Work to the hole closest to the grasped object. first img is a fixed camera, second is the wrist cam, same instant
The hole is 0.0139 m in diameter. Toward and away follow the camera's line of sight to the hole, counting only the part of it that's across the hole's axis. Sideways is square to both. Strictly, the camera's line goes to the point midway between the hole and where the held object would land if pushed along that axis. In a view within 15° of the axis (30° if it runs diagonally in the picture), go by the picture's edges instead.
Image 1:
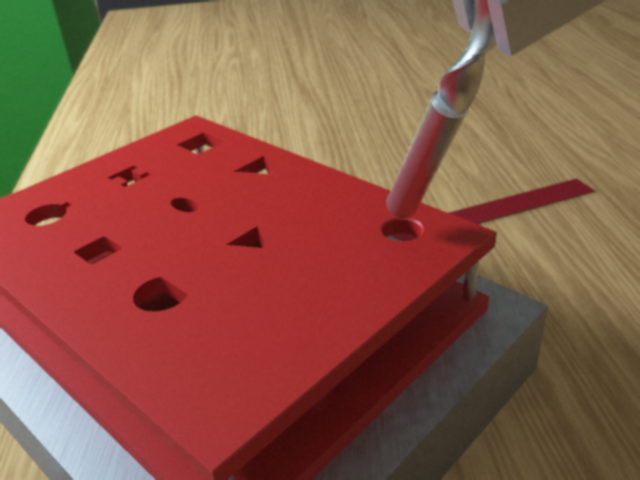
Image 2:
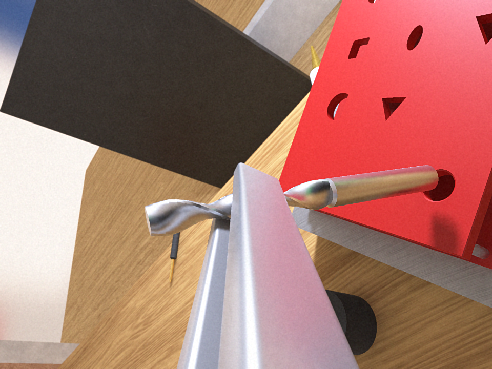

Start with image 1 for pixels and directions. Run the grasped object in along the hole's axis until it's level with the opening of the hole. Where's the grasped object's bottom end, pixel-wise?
(400, 227)
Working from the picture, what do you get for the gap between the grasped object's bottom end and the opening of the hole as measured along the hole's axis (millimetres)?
8.7
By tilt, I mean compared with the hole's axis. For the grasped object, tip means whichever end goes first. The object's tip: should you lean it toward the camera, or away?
toward
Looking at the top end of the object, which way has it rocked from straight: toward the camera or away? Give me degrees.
Toward the camera, 22°
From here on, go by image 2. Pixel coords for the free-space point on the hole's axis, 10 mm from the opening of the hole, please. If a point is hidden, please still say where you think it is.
(425, 178)
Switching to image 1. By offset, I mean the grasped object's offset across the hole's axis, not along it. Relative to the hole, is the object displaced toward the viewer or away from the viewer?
Away from the viewer
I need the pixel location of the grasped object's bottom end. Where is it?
(400, 206)
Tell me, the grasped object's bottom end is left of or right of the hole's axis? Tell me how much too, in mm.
0.6 mm left
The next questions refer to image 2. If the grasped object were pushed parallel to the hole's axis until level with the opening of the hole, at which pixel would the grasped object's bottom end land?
(439, 183)
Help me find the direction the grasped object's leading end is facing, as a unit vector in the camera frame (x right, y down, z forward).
[0.92, -0.12, 0.38]
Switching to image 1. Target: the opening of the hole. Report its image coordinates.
(402, 228)
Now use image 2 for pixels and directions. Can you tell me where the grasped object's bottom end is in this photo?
(429, 177)
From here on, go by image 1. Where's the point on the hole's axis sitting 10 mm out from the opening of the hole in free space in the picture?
(402, 204)
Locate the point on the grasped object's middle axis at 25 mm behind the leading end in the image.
(422, 162)
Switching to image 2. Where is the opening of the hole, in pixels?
(437, 185)
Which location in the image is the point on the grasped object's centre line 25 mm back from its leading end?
(383, 184)
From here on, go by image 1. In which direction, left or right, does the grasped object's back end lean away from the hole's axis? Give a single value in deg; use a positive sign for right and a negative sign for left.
15
